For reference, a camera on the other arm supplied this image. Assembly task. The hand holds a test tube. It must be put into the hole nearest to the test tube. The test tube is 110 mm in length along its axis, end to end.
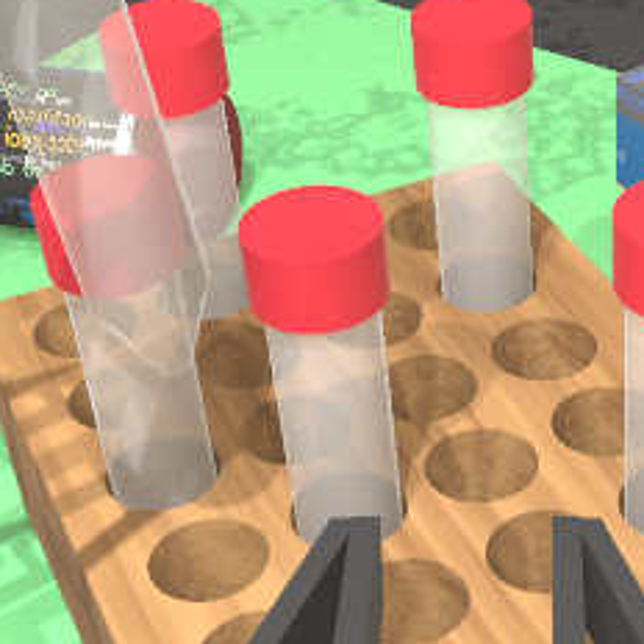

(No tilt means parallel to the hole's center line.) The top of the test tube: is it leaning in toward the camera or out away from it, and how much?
In toward the camera, 5.8 degrees
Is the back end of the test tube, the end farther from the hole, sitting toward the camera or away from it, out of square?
Toward the camera
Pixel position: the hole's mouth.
(208, 559)
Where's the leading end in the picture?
(176, 366)
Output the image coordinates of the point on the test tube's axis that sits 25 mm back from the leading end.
(134, 248)
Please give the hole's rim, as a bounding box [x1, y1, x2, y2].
[147, 518, 269, 601]
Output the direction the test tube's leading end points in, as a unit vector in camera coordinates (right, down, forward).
[0.10, 0.68, 0.73]
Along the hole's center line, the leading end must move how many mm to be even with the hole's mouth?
41.9 mm
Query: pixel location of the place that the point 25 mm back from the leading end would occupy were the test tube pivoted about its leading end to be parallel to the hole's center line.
(149, 235)
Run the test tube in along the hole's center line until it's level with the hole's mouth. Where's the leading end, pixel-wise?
(214, 556)
